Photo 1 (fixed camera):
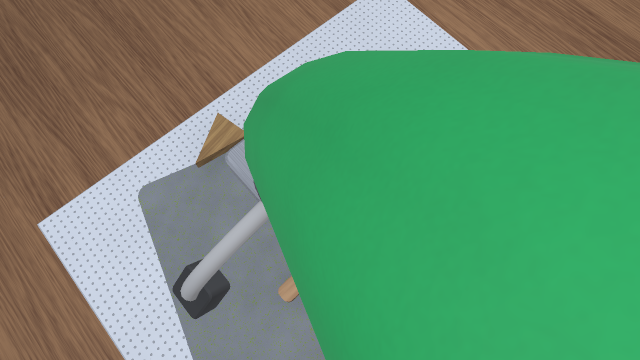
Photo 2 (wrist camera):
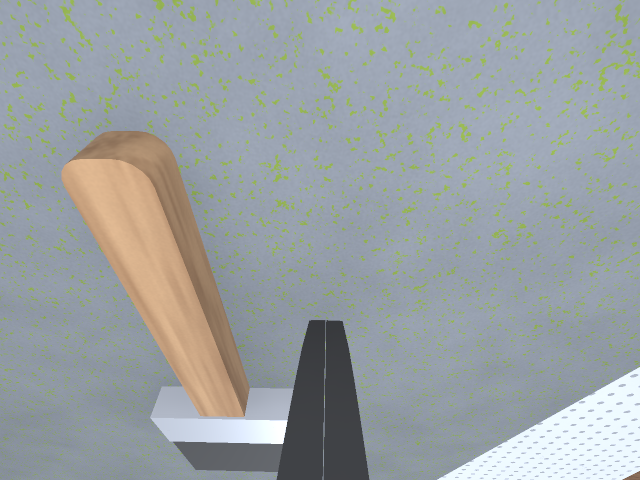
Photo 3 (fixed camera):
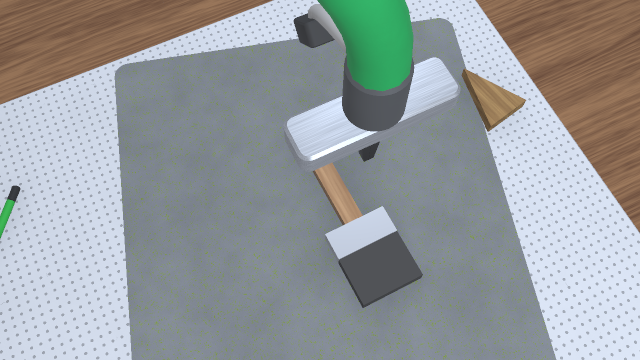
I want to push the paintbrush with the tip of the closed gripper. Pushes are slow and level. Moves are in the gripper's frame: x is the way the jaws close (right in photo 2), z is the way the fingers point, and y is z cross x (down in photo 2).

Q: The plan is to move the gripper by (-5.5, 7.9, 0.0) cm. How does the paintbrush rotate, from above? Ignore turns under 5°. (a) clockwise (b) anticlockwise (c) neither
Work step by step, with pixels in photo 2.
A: The push goes from (325, 327) to (205, 424).
In photo 2, it goes mostly left.
The center of mass is at (226, 403).
The push's line passes through the center of mass.
Pushing left, through the center of mass, slides it with almost no turn.
Answer: c

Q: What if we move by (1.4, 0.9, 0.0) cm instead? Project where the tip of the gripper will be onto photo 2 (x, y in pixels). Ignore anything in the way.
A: (368, 343)

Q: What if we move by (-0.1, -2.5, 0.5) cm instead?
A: (322, 260)

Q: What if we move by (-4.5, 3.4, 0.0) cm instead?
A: (205, 377)
